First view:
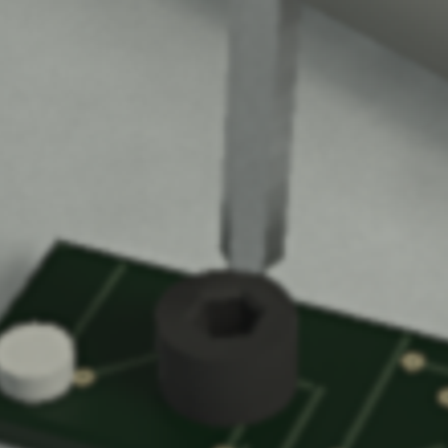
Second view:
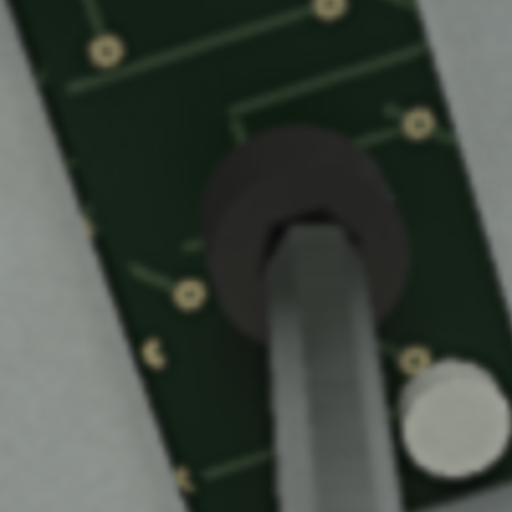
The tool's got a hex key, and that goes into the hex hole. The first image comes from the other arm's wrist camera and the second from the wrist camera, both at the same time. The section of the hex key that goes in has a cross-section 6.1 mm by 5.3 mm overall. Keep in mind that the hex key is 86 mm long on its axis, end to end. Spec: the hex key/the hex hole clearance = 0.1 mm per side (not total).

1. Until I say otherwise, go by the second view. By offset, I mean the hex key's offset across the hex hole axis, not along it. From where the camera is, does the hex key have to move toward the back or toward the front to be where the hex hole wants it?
back

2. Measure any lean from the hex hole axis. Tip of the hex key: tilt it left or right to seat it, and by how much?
Left by 4°

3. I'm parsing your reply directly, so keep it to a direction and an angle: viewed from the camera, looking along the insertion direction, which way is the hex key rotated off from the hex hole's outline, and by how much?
clockwise 17°

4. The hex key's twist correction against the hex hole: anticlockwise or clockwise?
The twist correction is anticlockwise.

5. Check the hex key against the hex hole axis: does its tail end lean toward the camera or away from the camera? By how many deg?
3° toward
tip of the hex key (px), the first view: (251, 256)
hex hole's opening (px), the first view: (226, 313)
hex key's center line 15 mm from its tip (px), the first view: (259, 121)
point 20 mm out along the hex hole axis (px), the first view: (218, 145)
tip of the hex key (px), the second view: (314, 264)
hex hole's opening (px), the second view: (310, 260)
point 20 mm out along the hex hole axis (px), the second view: (350, 379)
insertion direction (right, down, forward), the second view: [-0.09, -0.36, 0.93]
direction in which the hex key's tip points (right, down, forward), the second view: [0.00, -0.34, 0.94]
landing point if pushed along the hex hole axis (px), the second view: (299, 220)
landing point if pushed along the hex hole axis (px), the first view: (253, 322)

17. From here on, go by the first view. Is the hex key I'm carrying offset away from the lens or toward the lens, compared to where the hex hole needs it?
It's offset toward the lens.

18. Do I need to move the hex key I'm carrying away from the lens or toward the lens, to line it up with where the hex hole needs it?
I need to move it away from the lens.
